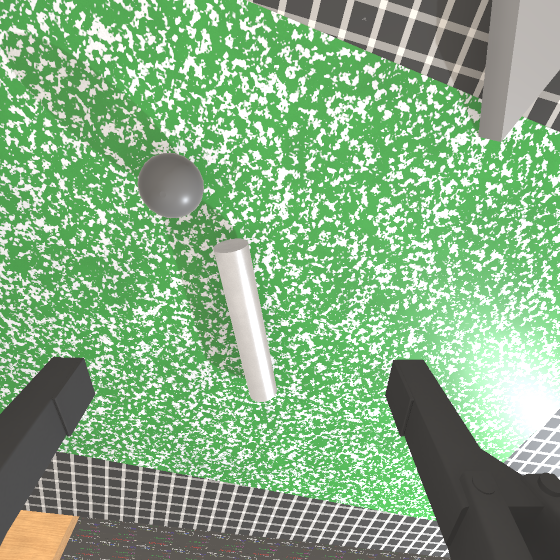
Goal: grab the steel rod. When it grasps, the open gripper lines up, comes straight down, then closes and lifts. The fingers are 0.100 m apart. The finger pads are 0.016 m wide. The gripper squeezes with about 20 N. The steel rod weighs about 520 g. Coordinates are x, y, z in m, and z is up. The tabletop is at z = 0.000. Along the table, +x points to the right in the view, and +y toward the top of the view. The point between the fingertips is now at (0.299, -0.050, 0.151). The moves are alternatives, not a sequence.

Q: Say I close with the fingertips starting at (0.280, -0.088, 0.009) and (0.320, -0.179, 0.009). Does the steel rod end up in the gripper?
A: No

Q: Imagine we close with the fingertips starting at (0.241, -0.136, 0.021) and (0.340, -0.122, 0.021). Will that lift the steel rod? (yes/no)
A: no

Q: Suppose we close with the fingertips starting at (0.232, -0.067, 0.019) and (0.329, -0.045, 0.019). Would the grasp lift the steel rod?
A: No

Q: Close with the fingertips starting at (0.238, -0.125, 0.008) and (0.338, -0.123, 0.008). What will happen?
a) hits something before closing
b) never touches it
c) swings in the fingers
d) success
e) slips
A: d

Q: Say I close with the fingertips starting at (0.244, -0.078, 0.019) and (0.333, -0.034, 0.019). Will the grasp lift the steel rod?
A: No
